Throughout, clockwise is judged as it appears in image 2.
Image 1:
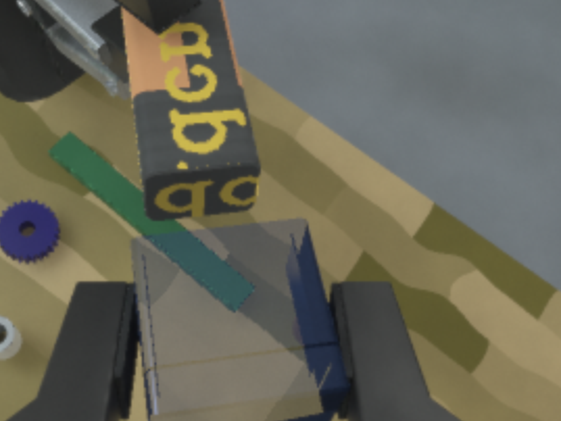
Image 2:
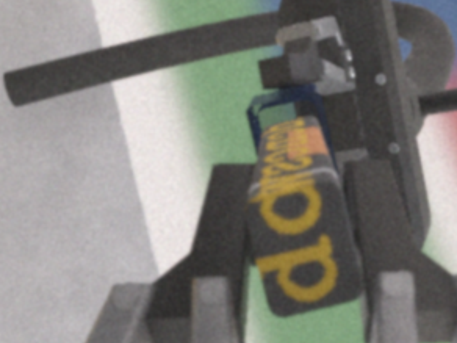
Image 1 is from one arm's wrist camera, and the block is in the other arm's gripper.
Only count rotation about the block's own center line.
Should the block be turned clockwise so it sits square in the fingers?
yes
